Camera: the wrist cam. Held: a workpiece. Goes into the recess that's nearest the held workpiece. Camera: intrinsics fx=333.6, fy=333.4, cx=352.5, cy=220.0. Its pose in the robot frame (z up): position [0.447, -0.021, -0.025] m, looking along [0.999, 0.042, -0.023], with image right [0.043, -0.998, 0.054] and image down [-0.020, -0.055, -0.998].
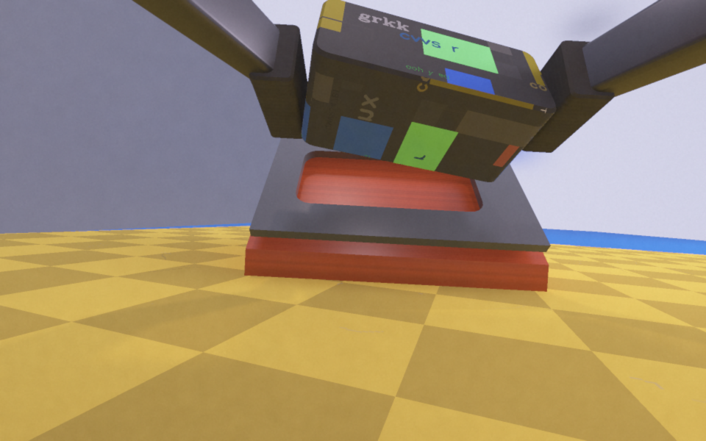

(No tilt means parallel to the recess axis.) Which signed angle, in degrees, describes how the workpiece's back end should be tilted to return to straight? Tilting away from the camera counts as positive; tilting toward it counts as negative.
+8°
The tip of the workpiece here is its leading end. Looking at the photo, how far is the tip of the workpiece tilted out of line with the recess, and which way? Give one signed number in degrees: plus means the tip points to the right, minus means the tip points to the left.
-12°
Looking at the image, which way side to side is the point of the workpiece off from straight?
Left
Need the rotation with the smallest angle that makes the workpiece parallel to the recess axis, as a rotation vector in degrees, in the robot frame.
[-8, 9, -8]
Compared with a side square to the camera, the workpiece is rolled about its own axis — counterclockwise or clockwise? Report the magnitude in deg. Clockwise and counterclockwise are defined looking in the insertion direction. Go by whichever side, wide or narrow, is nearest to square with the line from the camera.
17° counterclockwise
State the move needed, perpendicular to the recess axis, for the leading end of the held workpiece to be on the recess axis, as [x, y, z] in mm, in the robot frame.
[1.1, 1.7, 1.2]
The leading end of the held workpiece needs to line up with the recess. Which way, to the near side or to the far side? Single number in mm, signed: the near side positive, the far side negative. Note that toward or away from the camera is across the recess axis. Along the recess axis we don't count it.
-1
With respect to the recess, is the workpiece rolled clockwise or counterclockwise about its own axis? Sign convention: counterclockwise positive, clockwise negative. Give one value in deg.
0
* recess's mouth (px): x=388, y=178
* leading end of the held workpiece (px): x=401, y=134
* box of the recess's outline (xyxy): [293, 149, 486, 212]
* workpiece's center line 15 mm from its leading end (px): x=422, y=86
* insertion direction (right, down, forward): [-0.04, 0.70, 0.71]
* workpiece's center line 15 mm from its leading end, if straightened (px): x=410, y=79
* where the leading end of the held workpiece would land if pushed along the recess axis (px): x=393, y=182
